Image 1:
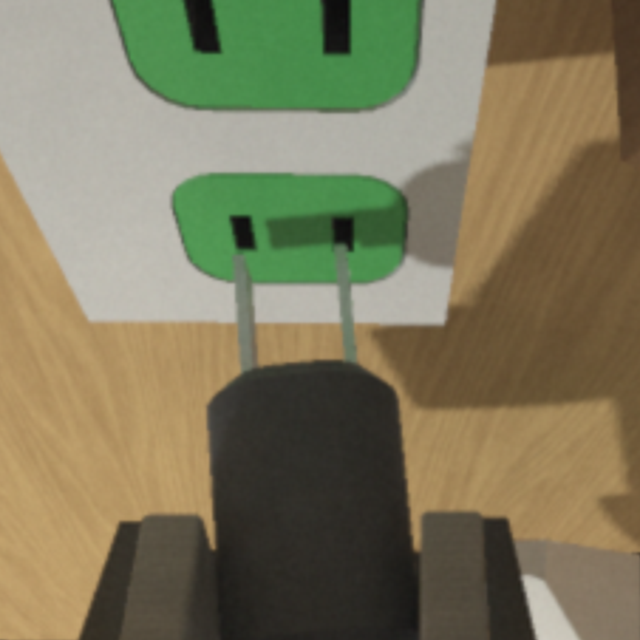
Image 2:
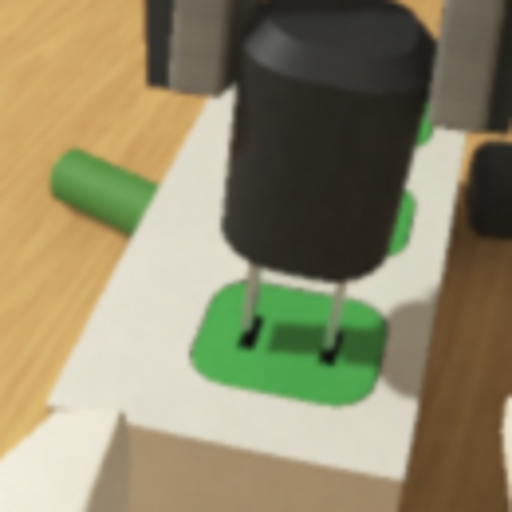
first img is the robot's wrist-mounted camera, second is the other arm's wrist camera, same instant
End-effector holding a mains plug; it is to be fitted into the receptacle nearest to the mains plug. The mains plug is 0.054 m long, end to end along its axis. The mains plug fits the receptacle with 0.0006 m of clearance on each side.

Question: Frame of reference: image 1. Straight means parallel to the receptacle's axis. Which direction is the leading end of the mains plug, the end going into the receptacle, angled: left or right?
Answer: left
